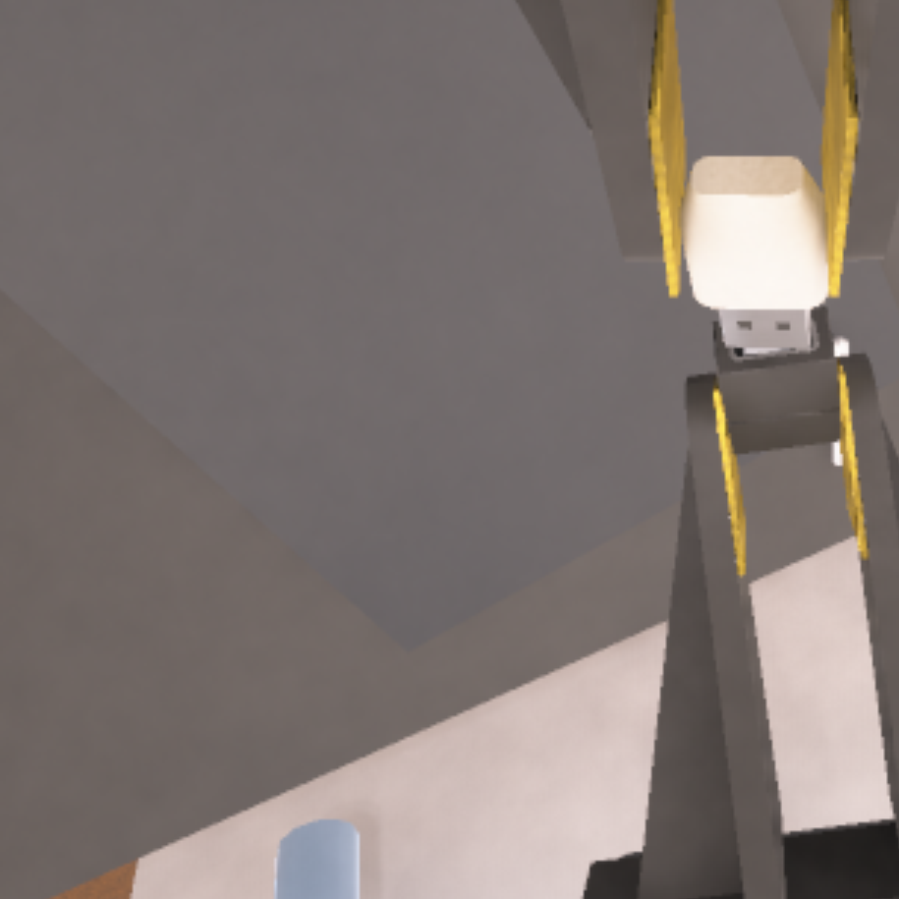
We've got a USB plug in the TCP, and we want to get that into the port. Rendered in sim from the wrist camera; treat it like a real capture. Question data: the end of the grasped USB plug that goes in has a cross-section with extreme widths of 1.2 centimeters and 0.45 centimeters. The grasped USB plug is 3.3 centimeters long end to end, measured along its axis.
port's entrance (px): (773, 339)
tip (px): (768, 335)
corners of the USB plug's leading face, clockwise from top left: (728, 321), (811, 323), (809, 349), (724, 347)
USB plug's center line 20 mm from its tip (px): (756, 247)
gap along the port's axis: 12 mm
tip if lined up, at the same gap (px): (766, 288)
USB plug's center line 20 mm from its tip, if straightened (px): (754, 238)
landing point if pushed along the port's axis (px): (775, 386)

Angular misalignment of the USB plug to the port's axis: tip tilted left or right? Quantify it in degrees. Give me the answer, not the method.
0°

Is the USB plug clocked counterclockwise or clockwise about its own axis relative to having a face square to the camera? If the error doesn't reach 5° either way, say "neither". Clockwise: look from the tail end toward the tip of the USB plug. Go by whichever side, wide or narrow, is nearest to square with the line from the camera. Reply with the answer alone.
clockwise

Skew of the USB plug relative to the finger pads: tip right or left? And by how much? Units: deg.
5° right

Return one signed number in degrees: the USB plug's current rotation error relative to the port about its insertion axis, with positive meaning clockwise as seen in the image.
11

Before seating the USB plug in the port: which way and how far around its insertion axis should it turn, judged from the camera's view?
counterclockwise 11°

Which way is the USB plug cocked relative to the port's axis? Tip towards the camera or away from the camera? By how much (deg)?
4° away

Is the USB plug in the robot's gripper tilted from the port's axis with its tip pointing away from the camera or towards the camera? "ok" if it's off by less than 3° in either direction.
away

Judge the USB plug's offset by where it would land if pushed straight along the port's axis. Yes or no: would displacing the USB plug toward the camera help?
No

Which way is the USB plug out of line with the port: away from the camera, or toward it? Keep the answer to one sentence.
It is out of line toward the camera.
